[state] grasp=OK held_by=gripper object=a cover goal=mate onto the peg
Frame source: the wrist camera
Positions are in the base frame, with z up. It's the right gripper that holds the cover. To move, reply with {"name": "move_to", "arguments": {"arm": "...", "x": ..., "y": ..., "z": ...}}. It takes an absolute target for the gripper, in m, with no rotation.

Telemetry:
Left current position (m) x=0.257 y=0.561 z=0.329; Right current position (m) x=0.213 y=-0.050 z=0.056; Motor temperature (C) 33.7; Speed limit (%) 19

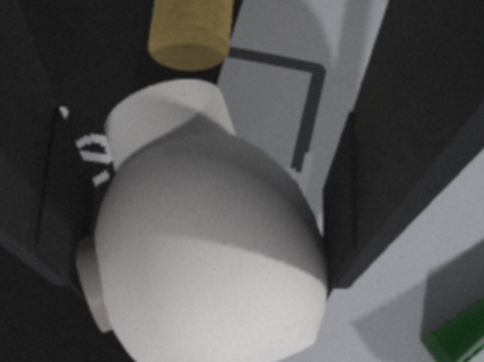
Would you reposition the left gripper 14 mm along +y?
{"name": "move_to", "arguments": {"arm": "left", "x": 0.257, "y": 0.575, "z": 0.329}}
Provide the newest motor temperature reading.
33.7 C
